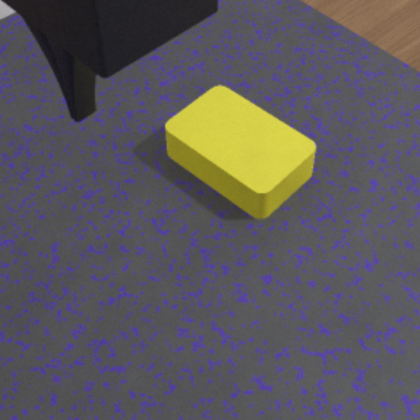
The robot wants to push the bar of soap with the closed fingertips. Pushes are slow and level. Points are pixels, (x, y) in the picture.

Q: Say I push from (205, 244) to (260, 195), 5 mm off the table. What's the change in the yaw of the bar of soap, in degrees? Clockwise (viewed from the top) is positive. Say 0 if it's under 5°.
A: -17
